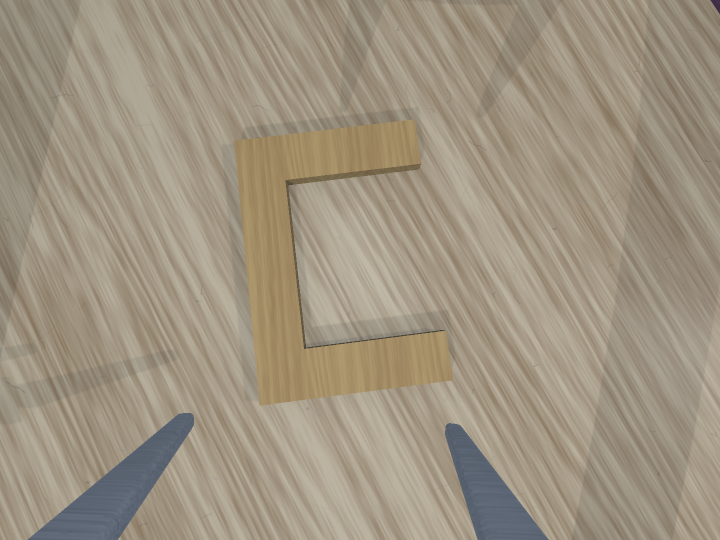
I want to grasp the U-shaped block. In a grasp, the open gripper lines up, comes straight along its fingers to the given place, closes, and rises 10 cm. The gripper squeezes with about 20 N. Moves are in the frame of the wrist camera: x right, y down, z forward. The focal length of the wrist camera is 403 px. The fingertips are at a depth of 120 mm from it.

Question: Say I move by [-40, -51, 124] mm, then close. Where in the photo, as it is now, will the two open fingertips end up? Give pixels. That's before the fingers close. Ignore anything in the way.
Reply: [211, 259] and [335, 263]

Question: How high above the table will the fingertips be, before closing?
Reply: 5 mm

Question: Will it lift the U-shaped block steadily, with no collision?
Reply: Yes

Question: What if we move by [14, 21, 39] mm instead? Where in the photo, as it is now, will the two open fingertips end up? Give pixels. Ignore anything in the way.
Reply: [269, 435] and [459, 443]

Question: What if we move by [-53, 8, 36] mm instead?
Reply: [93, 406] and [287, 413]

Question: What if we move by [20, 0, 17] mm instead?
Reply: [271, 401] and [492, 410]

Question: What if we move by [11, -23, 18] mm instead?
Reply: [249, 331] and [467, 340]

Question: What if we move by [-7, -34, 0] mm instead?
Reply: [171, 307] and [422, 317]

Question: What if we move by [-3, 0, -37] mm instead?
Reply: [104, 486] and [467, 500]

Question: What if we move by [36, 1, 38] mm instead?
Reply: [325, 386] and [517, 394]
